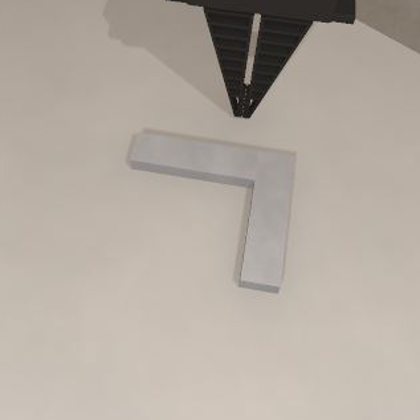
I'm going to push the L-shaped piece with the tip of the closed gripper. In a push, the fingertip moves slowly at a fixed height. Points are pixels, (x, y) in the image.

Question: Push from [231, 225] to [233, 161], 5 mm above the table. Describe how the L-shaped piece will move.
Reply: It slides along with almost no turn.

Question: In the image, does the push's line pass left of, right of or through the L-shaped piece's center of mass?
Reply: Through it

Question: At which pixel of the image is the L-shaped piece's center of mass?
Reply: [232, 190]

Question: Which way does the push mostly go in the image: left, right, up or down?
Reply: up
